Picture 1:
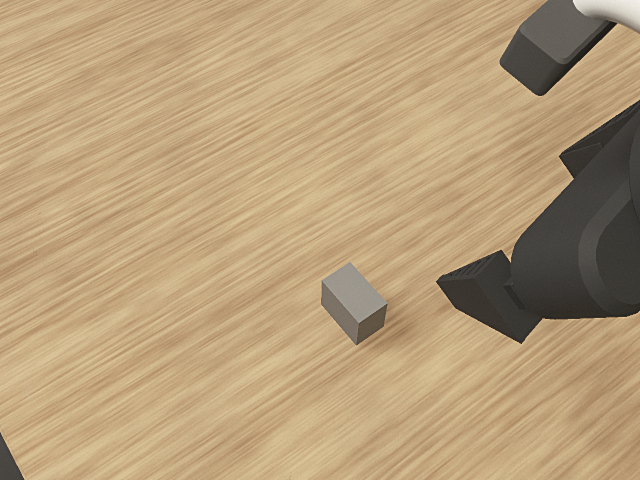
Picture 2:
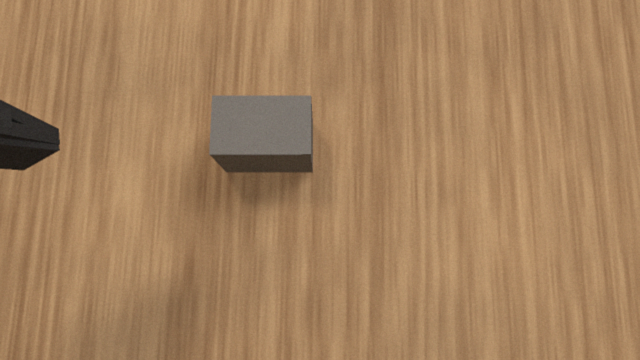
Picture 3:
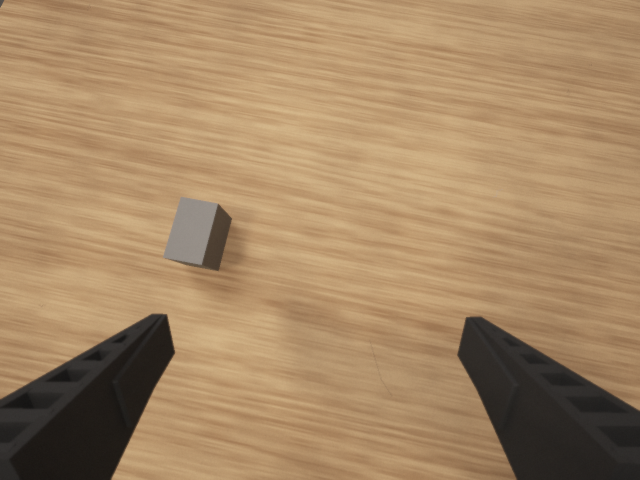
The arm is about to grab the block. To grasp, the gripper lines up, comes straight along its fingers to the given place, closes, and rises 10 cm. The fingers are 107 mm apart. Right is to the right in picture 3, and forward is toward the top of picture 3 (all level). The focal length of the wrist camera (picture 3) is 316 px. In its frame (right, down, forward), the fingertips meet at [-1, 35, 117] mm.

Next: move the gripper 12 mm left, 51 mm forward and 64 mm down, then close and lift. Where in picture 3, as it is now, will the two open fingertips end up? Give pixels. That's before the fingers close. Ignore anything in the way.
[207, 237] and [385, 239]

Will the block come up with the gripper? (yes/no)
no
